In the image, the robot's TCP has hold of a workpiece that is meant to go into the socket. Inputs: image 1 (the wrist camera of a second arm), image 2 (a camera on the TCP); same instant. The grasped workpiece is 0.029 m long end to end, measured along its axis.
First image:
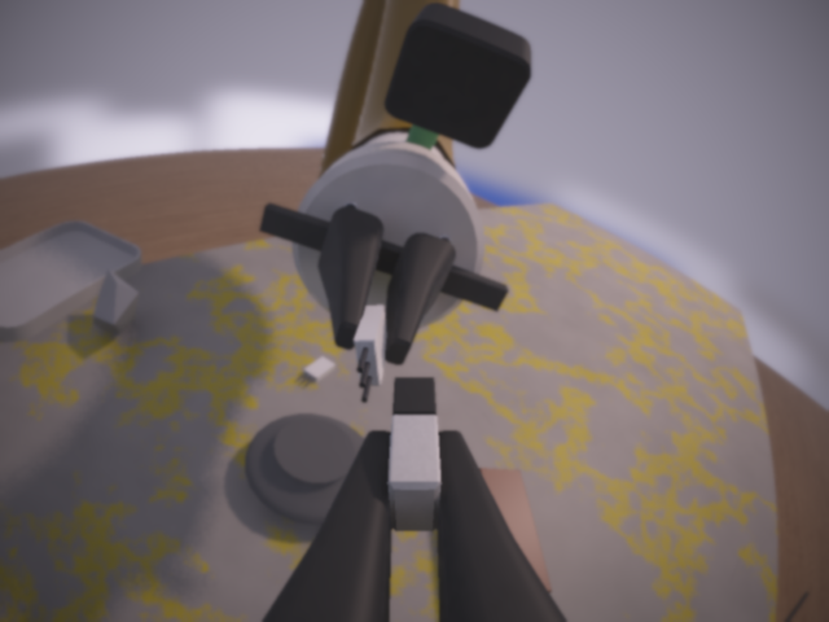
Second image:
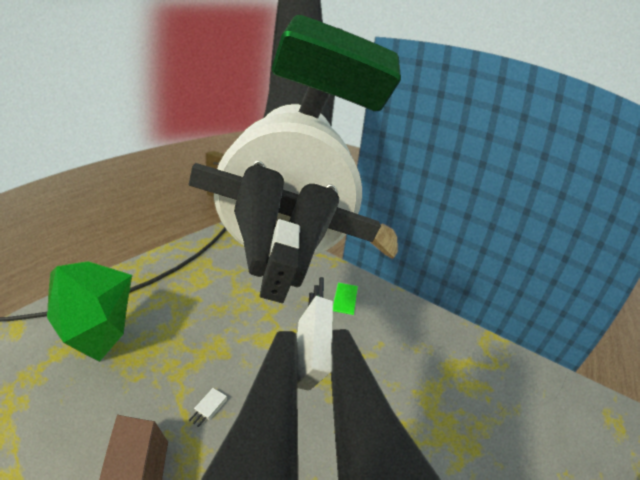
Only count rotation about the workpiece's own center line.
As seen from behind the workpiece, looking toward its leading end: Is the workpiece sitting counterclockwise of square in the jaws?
No
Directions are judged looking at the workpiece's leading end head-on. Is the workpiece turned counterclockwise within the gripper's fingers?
Yes
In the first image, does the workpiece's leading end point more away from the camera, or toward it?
Toward
